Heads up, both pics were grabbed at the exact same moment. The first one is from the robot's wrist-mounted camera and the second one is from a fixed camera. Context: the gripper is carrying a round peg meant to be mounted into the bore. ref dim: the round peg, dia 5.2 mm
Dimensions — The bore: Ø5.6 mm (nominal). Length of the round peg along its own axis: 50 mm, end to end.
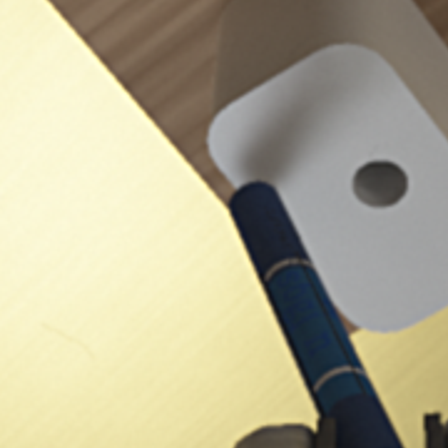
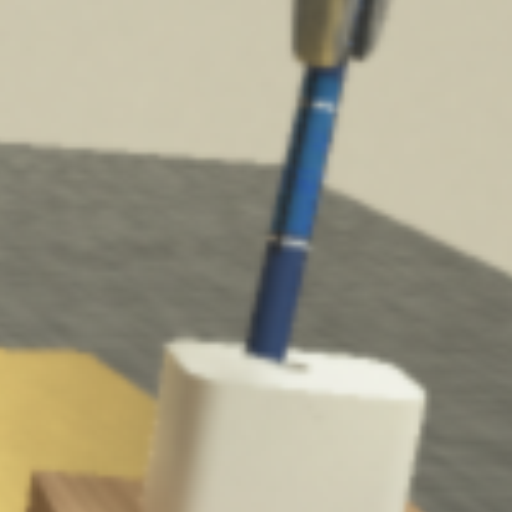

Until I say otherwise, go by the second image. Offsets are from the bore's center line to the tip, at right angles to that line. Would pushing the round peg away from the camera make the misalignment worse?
No

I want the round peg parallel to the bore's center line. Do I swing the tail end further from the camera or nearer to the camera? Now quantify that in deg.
14.6° nearer

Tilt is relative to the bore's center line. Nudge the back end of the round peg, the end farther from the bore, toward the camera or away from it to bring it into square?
Toward the camera

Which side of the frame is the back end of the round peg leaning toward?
Right

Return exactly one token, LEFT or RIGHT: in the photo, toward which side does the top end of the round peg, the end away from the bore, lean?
RIGHT
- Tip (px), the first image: [254, 204]
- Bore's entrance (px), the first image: [380, 184]
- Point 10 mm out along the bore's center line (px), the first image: [383, 240]
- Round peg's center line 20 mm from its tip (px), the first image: [306, 315]
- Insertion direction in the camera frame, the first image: [-0.05, -0.53, 0.85]
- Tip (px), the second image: [263, 359]
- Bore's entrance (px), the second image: [289, 365]
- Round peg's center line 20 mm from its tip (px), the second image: [296, 203]
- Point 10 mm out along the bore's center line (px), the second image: [302, 291]
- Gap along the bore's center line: 3.1 mm
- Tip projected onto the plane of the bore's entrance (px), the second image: [259, 382]
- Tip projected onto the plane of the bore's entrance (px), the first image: [255, 187]

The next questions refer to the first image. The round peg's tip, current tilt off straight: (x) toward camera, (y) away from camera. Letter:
y

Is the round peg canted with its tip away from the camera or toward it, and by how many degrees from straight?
Tip away from the camera, 2.2°
